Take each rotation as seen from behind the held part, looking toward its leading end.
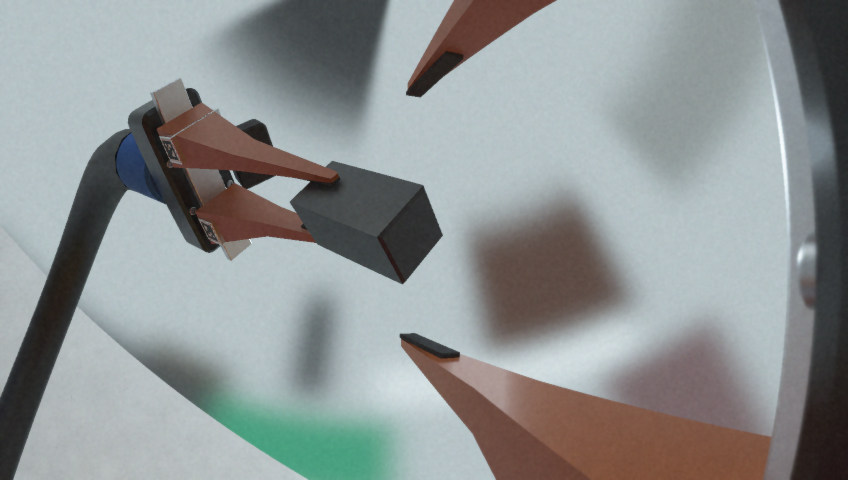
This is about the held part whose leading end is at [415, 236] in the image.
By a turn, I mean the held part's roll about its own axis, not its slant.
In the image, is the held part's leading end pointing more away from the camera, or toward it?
toward
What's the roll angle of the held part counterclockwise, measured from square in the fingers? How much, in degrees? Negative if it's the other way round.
-11
